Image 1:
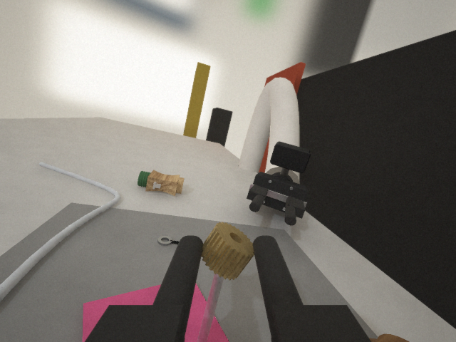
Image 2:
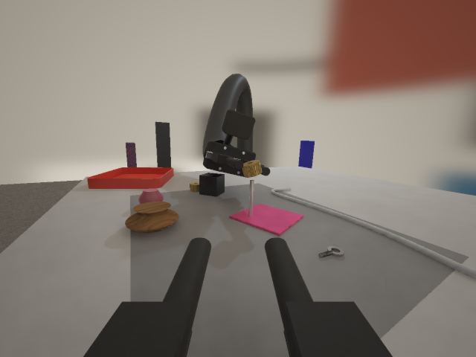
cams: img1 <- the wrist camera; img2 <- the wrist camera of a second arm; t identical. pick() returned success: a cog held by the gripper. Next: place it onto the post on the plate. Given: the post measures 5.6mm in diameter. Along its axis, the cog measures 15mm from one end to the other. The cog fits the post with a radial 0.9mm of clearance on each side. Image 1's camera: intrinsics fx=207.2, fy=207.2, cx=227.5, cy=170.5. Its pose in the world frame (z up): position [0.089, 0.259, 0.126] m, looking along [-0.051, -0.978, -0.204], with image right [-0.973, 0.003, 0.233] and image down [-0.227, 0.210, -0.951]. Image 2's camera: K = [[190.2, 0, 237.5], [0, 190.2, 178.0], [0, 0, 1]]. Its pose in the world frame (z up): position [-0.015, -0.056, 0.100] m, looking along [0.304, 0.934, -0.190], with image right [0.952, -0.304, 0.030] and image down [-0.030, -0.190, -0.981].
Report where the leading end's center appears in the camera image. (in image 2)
(253, 174)
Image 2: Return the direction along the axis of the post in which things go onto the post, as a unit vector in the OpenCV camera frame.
[-0.03, 0.98, 0.19]
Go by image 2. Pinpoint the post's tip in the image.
(252, 180)
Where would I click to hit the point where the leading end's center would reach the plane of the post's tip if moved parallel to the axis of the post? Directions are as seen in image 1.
(216, 272)
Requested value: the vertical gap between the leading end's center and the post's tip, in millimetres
7.6 mm
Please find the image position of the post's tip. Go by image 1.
(220, 271)
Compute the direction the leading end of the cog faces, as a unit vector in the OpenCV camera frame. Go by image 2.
[0.29, 0.92, 0.28]
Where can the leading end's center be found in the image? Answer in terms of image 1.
(219, 260)
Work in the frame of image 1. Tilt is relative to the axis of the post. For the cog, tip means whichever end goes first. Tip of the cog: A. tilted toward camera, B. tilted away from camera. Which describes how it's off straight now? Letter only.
A
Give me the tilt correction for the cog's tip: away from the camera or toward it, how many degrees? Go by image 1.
Away from the camera, 3°
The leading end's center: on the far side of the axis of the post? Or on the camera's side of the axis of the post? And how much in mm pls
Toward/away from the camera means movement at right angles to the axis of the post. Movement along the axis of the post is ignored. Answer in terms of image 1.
camera's side, 1.9 mm
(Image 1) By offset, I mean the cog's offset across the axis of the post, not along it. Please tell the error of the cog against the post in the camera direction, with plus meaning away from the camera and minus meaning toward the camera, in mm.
-1.9 mm
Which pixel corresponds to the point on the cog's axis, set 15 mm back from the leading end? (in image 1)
(235, 237)
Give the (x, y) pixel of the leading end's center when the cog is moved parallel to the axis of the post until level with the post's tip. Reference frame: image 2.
(253, 179)
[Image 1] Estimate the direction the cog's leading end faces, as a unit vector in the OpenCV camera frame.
[-0.54, 0.82, 0.17]
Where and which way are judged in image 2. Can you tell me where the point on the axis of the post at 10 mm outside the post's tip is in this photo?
(252, 172)
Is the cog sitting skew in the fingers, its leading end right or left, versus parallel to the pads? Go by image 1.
left
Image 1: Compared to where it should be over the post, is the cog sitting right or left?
left
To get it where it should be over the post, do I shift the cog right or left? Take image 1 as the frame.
right
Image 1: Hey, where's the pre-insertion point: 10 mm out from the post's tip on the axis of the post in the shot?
(224, 255)
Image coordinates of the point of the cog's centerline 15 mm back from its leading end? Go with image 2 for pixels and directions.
(250, 163)
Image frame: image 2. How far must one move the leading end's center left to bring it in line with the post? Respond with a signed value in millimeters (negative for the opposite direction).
1.2
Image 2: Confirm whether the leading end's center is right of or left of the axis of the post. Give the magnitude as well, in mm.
right, 1.2 mm
